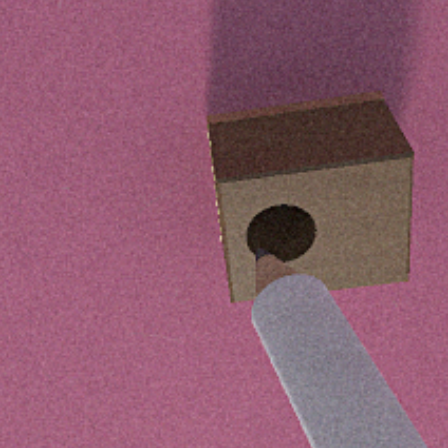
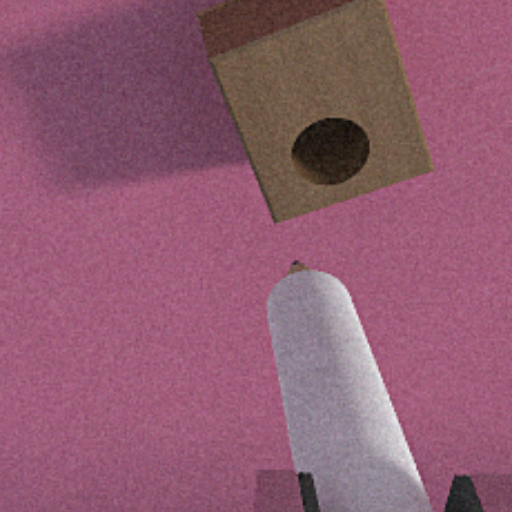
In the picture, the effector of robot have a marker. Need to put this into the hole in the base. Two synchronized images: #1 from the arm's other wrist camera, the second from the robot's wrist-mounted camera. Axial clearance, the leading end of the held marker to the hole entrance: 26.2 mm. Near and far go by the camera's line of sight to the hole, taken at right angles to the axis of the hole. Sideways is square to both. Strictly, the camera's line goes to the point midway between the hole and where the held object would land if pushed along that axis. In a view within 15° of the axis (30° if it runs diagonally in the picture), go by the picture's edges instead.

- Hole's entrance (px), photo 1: [281, 234]
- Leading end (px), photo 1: [259, 251]
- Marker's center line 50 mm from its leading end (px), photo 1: [356, 426]
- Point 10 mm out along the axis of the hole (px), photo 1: [287, 258]
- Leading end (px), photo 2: [296, 264]
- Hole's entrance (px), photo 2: [330, 152]
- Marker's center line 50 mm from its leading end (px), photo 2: [335, 402]
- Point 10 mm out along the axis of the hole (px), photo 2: [339, 173]
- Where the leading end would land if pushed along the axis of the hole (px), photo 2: [277, 199]
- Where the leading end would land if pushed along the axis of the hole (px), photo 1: [246, 187]

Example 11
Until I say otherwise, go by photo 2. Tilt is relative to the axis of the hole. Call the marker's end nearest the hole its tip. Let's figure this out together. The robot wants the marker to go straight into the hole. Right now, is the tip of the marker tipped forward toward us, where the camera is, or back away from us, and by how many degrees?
Back away from us, 10.5 degrees.

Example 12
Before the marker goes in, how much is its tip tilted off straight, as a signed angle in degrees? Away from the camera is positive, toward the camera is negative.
+10.5°

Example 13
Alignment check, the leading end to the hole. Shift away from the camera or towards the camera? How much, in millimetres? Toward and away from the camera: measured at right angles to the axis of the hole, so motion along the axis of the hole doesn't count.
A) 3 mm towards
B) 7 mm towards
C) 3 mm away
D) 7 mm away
B

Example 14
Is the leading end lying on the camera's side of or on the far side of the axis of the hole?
Far side

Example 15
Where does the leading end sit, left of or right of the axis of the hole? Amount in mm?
Left, 14 mm

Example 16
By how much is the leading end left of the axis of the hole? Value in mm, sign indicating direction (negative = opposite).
14

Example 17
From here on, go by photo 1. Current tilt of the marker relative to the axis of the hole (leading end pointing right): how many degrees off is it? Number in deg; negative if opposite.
-10.4

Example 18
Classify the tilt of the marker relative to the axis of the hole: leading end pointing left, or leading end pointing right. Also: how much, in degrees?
Left, 10.4°
